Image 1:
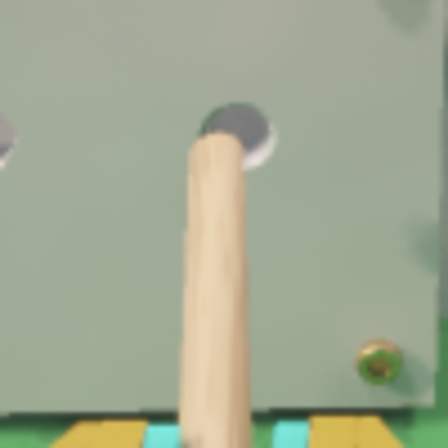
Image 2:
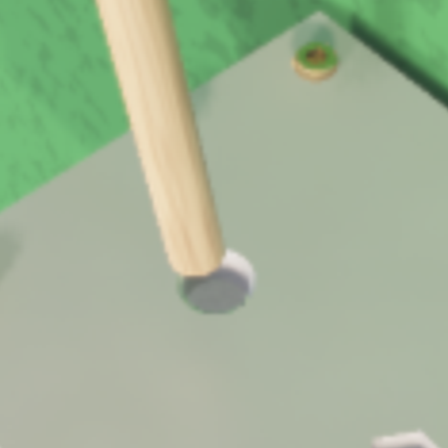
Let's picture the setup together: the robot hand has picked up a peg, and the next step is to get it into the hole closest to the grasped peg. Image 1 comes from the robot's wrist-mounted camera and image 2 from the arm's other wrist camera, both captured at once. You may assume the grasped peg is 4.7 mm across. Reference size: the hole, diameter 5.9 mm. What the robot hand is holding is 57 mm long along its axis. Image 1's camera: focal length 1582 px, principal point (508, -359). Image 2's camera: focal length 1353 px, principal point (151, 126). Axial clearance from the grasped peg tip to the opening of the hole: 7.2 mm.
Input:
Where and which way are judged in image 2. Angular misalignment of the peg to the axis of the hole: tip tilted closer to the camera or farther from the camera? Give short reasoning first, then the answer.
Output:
If it were straight, the peg would be seen about 35° from end-on
It's seen about 39° from end-on
Its back end leans 39 - 35 = 4° farther from the camera, so its tip points closer to the camera
Answer: Closer

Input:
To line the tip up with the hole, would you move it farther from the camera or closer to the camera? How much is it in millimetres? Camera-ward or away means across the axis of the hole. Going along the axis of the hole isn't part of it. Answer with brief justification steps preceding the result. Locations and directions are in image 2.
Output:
Image 2: tip at (198, 256), hole at (215, 281)
Image 1: tip at (217, 155), hole at (237, 136)
Let g be the gap along the axis, d the offset away from image 2's camera, and s the offset to the right in image 2
s ≈ -1.3 mm
In image 2 it looks 2.1 mm out along the axis: 0.56 g + 0.83 d + 0.01 s = 2.1
In image 1 it looks -1.4 mm across the axis (right is positive): 0.9 d - 0.44 s = -1.4
Solving: g = 7.0 mm, d = -2.2 mm
Answer: Farther, 2.2 mm

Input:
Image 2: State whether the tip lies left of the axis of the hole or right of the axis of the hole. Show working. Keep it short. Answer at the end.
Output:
Tip at (198, 256), hole at (215, 281)
Gap along the axis ≈ 7.2 mm
Pushed straight in, it lands at (201, 303)
Its miss has a component of 15.4 px left
Scale that way ≈ 11.44 px/mm
Offset = 15.4 / 11.44 = 1.3 mm
Answer: Left
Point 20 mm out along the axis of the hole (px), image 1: (212, 270)
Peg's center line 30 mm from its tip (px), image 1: (216, 370)
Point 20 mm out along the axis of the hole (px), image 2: (206, 134)
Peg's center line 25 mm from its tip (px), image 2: (142, 36)
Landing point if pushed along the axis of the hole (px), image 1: (226, 113)

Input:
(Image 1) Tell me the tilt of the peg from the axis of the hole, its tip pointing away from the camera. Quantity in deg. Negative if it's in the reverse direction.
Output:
+4
